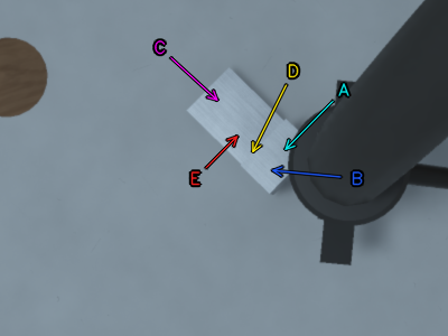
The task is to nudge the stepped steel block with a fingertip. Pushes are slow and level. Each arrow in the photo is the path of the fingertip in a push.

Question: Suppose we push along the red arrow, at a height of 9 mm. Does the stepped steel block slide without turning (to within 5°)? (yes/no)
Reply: no
